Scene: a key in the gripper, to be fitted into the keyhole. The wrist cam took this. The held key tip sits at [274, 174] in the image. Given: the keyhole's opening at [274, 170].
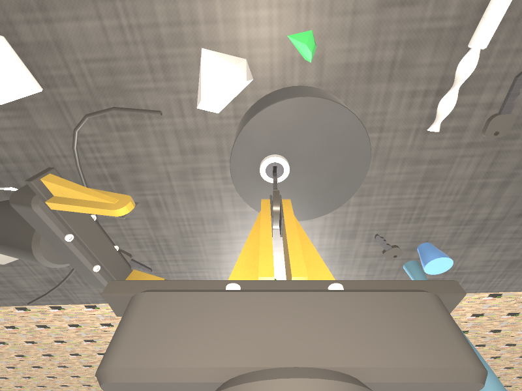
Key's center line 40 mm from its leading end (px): [275, 213]
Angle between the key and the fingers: 2°
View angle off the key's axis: 30°
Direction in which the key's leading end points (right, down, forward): [0.04, -0.58, 0.81]
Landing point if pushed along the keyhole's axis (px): [274, 166]
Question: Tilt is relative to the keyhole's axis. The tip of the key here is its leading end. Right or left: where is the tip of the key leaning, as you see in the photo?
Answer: right
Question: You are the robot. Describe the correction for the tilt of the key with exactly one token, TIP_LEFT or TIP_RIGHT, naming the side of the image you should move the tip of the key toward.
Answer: TIP_LEFT
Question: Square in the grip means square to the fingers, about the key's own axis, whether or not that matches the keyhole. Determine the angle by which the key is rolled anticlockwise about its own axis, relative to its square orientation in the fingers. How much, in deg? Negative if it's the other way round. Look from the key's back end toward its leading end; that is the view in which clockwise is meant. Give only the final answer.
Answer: 0
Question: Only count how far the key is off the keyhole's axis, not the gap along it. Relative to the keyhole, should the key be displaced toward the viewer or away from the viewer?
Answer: Away from the viewer
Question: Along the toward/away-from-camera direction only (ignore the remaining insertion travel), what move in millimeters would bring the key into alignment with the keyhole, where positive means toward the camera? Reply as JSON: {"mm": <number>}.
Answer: {"mm": -3.7}
